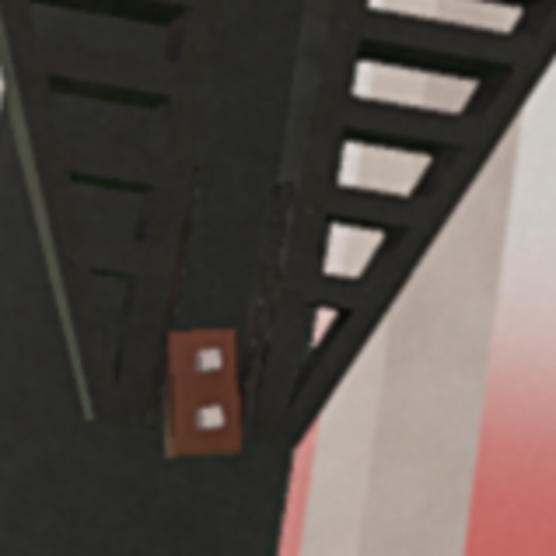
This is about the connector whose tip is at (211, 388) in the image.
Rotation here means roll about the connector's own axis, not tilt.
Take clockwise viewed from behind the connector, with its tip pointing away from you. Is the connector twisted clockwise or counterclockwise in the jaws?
clockwise
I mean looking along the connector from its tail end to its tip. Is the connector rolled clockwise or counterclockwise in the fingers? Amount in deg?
11° clockwise
